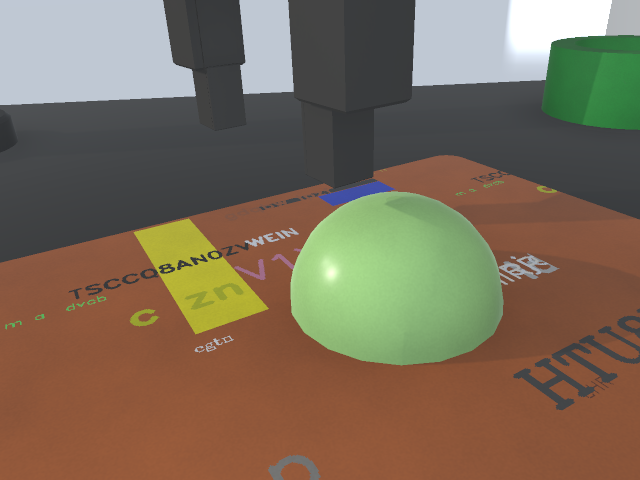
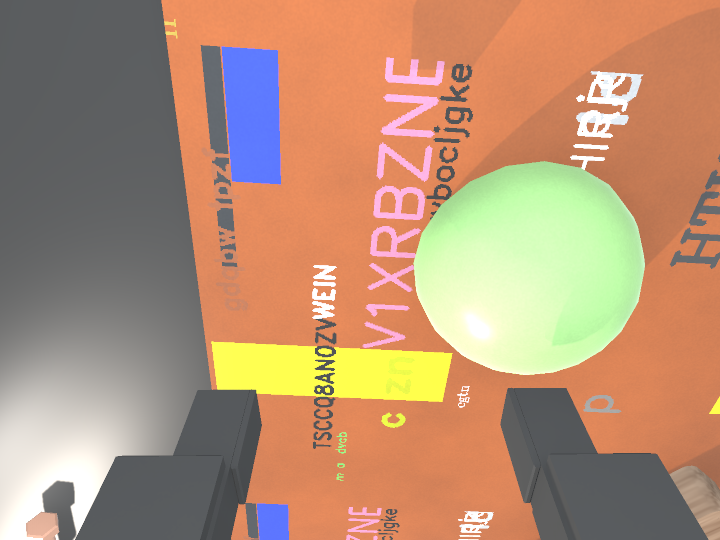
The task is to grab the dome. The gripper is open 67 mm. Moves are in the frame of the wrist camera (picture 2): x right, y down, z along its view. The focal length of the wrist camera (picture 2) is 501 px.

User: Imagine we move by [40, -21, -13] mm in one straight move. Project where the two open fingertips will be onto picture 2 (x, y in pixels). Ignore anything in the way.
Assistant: [410, 336] and [680, 334]

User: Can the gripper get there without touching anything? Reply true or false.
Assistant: true

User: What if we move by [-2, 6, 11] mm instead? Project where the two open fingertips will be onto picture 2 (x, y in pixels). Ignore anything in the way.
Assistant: [261, 417] and [487, 416]

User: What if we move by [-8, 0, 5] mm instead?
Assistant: [235, 402] and [470, 400]
